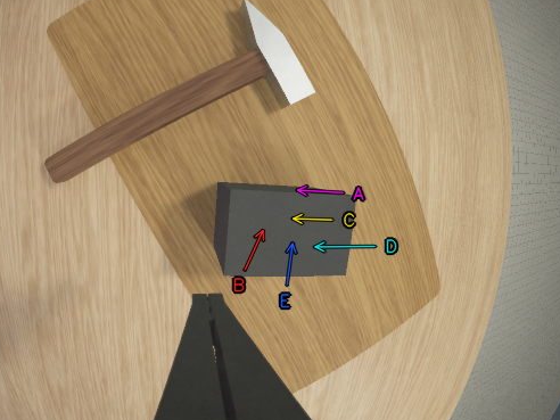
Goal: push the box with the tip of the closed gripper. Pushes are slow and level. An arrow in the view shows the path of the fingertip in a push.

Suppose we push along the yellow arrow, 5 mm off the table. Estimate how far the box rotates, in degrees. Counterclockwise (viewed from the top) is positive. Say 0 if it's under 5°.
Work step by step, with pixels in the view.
The push goes from (332, 219) to (293, 218).
In the view, it goes mostly left.
The center of mass is at (277, 224). Projected to the push's height, it's at (266, 217).
The push's line passes through the center of mass.
Pushing left, through the center of mass, slides it with almost no turn.
Answer: 0
